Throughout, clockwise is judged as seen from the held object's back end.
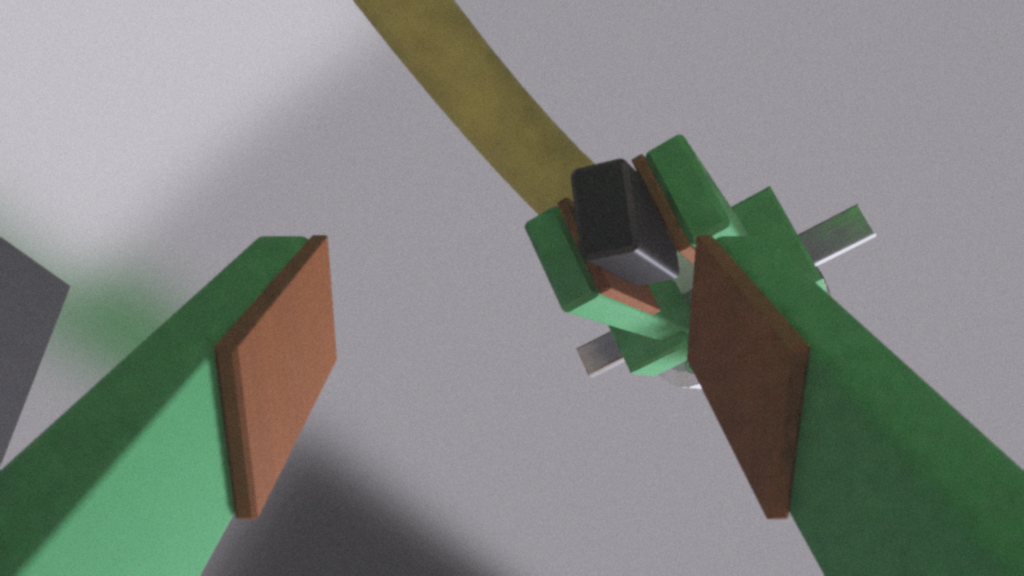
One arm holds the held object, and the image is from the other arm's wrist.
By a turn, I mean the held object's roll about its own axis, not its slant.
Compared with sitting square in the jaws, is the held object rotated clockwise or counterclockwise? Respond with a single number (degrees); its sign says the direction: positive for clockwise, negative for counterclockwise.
-18

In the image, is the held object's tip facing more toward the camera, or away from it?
Toward
